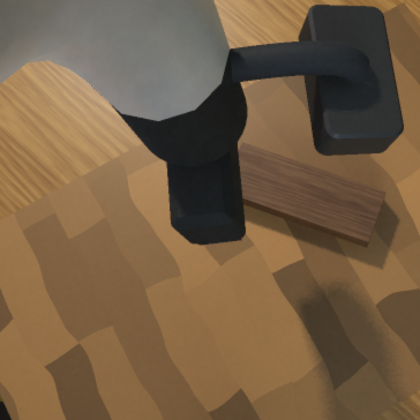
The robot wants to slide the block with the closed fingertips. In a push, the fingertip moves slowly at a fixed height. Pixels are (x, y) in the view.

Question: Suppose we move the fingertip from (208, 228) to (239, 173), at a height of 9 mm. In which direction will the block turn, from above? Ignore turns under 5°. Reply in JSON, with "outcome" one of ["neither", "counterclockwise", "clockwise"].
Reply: {"outcome": "clockwise"}
